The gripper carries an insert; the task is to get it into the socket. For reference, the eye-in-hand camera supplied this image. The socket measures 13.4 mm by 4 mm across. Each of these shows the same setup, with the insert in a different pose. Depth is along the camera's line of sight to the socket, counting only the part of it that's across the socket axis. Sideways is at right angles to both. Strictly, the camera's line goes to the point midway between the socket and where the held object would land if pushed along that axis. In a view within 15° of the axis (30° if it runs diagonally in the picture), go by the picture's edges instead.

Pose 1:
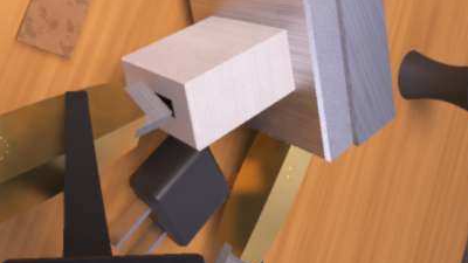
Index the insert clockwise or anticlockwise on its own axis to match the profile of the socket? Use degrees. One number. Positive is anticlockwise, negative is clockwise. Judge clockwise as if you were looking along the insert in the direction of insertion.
28

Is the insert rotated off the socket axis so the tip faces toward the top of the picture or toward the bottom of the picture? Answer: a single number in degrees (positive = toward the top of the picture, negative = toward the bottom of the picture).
-4

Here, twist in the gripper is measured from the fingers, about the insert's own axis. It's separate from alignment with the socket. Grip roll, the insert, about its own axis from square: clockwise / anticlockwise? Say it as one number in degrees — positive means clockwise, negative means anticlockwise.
0

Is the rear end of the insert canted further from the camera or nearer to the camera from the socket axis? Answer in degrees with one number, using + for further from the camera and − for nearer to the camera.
-5

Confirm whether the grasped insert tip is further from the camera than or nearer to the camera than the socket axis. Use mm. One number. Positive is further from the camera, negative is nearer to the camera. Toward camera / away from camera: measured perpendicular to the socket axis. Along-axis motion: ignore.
-5

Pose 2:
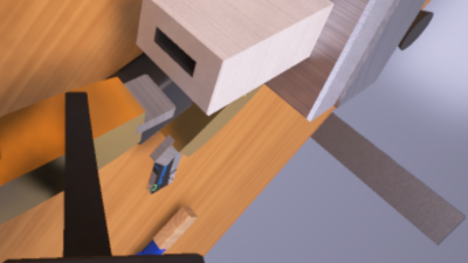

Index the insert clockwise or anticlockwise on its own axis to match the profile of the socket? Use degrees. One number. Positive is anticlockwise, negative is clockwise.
0

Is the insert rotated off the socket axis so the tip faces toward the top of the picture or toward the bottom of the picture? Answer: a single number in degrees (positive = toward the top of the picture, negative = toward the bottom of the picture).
-2

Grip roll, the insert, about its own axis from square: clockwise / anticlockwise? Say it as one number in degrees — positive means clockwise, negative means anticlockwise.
0

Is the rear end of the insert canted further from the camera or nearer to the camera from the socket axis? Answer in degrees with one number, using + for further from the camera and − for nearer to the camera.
2

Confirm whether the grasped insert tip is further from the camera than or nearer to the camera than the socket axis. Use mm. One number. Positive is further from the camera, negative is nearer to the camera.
11

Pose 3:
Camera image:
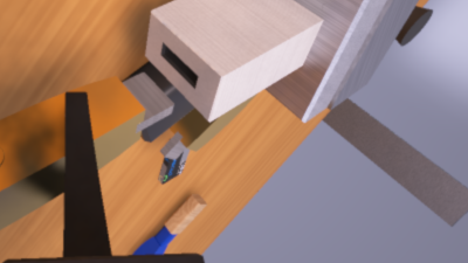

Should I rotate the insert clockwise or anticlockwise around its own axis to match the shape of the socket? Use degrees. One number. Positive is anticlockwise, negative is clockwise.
0

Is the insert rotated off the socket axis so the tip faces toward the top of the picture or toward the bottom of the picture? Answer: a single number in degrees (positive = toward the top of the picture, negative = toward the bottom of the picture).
-1

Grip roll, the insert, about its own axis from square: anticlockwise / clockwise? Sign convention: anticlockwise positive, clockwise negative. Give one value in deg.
0

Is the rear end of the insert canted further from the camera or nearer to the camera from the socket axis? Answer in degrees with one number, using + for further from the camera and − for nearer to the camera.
-2

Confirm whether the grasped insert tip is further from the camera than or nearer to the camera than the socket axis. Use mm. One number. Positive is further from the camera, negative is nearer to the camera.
-2

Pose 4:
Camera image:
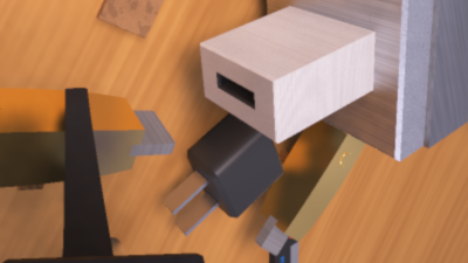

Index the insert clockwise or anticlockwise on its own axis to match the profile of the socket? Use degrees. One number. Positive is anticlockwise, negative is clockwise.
10

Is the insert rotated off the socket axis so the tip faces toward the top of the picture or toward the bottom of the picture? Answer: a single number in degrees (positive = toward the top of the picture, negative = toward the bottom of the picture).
-19

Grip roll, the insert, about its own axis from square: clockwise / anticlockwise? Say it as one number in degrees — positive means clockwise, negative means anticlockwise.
-13

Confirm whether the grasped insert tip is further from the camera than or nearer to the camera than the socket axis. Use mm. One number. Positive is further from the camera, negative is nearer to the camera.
-2

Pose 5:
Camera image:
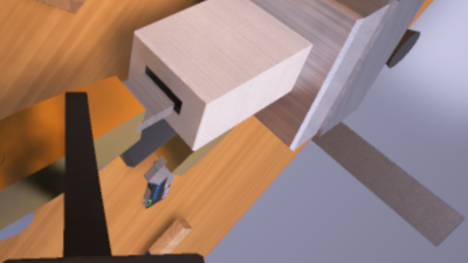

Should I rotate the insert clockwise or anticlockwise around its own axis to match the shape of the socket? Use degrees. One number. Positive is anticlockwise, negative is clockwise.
0

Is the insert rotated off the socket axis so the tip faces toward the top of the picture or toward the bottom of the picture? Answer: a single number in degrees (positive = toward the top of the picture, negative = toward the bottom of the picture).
0

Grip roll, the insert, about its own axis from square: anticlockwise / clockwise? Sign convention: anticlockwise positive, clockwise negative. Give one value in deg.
0

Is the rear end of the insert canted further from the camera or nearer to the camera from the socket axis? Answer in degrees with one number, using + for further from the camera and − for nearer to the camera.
0

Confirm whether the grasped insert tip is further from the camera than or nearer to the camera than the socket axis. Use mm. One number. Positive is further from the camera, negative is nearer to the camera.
0

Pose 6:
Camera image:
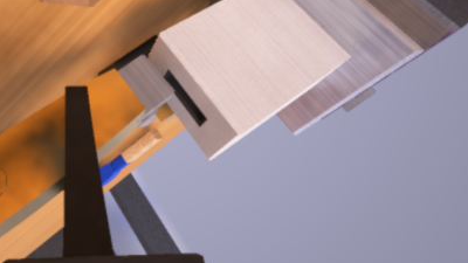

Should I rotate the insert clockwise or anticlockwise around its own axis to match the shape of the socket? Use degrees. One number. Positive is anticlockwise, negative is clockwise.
-1

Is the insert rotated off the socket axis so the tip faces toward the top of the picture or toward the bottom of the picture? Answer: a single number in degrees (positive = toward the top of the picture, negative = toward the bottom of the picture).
5

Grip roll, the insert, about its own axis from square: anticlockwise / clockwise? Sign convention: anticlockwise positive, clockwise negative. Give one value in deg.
-15

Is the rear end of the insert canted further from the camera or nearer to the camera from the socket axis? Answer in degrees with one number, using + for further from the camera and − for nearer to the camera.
7

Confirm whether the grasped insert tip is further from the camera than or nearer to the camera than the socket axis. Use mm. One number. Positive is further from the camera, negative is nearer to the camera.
4

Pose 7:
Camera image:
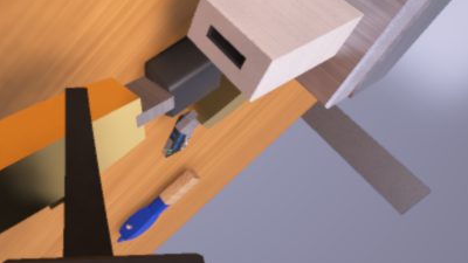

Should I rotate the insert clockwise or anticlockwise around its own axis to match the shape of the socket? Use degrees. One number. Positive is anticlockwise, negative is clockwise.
-25

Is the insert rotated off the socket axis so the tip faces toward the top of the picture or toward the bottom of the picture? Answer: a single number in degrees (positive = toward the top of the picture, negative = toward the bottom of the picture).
2

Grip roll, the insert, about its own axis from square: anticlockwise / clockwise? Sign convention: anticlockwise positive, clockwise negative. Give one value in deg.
19

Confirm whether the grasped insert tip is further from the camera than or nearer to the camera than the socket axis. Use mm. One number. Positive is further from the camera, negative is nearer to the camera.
-1

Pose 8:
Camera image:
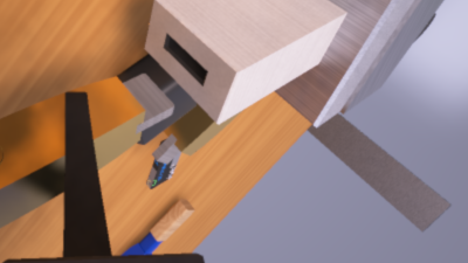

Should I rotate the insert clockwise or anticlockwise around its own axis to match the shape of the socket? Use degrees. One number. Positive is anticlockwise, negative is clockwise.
-2

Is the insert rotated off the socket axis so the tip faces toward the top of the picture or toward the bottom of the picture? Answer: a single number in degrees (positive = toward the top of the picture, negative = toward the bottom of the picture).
-1

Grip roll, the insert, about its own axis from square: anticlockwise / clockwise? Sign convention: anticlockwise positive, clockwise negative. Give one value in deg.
0

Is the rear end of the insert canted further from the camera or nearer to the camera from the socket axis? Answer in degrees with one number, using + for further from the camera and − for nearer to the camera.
0

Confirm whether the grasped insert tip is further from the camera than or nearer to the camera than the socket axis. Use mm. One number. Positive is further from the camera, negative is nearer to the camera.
13
